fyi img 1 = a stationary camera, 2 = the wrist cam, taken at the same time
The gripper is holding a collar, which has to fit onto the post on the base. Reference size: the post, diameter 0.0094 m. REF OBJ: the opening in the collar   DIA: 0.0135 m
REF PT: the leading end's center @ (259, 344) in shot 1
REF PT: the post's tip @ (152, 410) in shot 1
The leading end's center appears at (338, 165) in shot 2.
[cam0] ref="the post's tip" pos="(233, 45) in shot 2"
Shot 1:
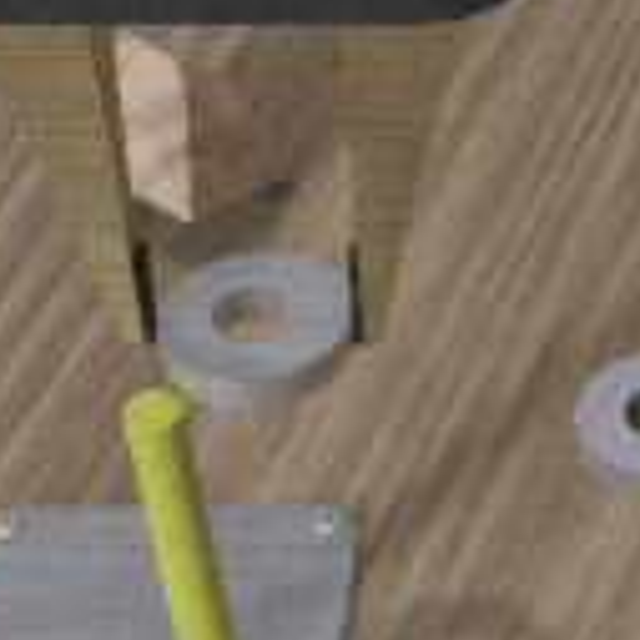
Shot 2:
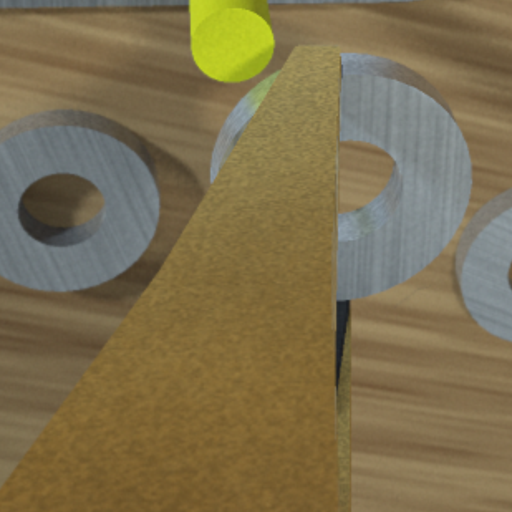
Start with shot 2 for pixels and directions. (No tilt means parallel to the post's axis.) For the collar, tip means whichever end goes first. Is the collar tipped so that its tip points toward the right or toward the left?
Its tip points toward the left.

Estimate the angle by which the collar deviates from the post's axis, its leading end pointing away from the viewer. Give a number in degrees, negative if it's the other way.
-1

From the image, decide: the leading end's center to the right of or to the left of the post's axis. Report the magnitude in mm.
Right, 9.8 mm

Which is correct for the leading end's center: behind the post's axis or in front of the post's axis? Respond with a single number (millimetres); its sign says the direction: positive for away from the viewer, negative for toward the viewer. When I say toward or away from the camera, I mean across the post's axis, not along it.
+17.2

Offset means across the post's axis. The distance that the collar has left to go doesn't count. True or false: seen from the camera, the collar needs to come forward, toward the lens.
True

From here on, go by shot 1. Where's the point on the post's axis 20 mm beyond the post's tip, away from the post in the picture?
(129, 315)

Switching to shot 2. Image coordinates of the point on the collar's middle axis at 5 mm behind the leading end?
(344, 186)

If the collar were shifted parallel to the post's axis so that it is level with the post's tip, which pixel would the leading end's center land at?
(336, 159)

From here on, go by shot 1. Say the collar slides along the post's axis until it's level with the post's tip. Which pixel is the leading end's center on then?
(261, 352)

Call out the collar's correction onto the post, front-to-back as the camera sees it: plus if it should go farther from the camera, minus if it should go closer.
-7.5 mm

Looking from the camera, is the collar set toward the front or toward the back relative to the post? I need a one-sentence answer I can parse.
It is set toward the back.
